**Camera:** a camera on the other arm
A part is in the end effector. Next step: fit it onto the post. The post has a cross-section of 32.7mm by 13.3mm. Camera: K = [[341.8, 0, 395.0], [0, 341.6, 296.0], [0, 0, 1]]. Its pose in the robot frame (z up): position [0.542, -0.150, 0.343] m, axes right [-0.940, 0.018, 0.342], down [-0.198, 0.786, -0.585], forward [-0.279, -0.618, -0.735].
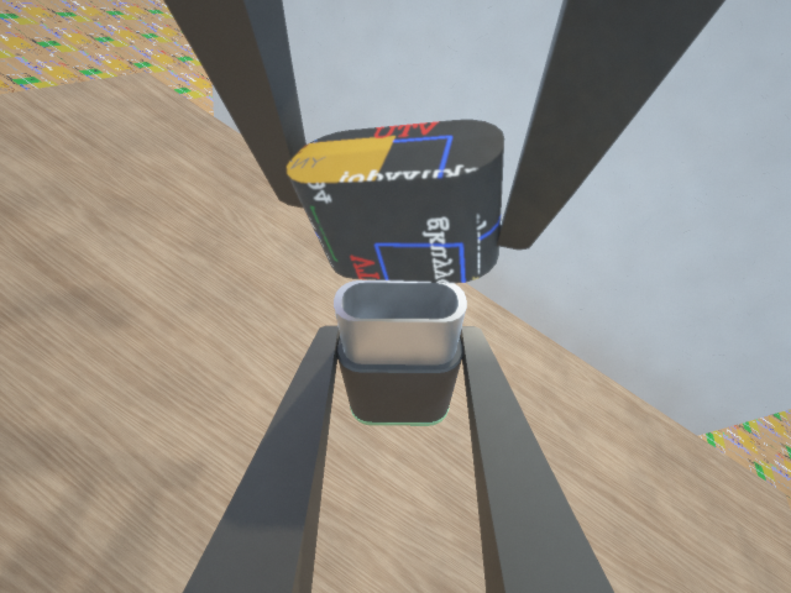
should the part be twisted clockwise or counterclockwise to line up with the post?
counterclockwise
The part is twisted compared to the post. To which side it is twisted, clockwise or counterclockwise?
Clockwise
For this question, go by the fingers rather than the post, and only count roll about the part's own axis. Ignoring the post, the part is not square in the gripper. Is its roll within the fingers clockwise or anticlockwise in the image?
Anticlockwise
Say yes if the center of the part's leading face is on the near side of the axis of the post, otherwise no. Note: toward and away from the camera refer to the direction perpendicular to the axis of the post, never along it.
No
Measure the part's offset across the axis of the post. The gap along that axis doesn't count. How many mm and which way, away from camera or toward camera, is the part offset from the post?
2.5 mm away from the camera.
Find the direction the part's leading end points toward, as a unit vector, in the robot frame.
[-0.51, 0.05, -0.86]
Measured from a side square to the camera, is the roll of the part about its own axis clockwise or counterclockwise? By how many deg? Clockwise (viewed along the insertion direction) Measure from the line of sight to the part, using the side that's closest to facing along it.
Clockwise, 20 degrees
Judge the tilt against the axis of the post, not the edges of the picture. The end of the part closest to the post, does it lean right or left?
It leans right.
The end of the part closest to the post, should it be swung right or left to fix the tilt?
It should be swung left.
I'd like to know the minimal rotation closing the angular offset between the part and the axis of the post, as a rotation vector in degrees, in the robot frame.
[0, -11, 0]
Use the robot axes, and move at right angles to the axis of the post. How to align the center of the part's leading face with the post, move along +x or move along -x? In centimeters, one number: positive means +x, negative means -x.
0.22
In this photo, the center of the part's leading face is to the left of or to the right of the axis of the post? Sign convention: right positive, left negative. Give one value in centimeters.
0.22
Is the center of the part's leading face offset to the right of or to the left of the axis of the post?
Right
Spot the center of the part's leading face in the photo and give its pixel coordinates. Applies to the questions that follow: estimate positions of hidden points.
[410, 251]
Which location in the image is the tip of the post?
[399, 299]
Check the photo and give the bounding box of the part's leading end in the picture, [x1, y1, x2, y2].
[330, 224, 498, 284]
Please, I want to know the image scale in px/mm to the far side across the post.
3.1
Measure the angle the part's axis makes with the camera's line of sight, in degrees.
49 degrees
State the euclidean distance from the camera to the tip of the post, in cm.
8.4 cm
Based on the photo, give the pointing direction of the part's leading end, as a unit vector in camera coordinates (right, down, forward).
[0.19, 0.64, 0.74]
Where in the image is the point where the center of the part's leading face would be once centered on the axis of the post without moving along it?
[400, 259]
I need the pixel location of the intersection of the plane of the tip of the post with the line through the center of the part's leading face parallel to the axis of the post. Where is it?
[408, 292]
